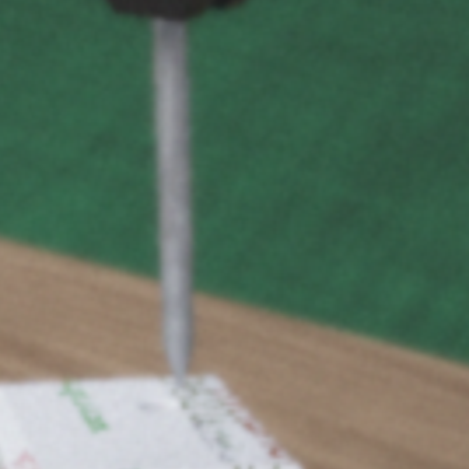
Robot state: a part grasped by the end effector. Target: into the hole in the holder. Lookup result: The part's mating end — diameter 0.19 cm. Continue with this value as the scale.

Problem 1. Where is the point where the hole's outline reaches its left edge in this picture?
(139, 404)
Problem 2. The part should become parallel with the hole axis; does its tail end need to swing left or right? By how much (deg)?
4.0 degrees right
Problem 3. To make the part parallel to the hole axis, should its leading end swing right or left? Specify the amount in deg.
4.0 degrees left
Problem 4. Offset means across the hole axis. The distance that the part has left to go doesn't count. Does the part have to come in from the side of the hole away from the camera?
No
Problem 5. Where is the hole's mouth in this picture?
(157, 405)
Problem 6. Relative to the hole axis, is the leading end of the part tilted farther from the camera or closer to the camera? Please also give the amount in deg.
0.6 degrees closer
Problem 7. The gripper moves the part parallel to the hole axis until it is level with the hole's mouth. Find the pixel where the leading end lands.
(179, 413)
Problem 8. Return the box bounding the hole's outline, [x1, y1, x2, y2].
[139, 399, 176, 411]
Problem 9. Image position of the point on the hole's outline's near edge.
(157, 411)
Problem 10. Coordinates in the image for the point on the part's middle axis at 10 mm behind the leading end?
(175, 225)
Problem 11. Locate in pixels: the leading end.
(180, 390)
